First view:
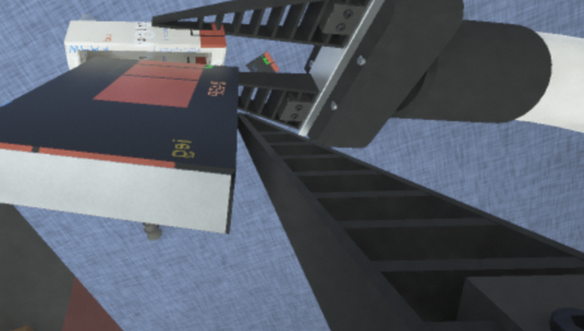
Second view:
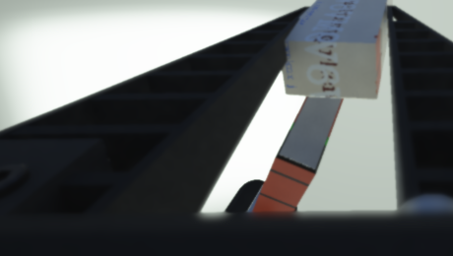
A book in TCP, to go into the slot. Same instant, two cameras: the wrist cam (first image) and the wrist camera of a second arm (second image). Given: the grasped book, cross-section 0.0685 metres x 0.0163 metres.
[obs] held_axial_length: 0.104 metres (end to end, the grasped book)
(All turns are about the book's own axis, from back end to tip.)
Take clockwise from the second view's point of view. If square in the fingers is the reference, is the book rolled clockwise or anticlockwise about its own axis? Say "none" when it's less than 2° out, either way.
Anticlockwise

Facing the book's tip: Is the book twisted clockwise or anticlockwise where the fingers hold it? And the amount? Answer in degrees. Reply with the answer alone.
Anticlockwise, 4°

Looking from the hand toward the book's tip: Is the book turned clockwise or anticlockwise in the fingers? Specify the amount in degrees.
Clockwise, 4°
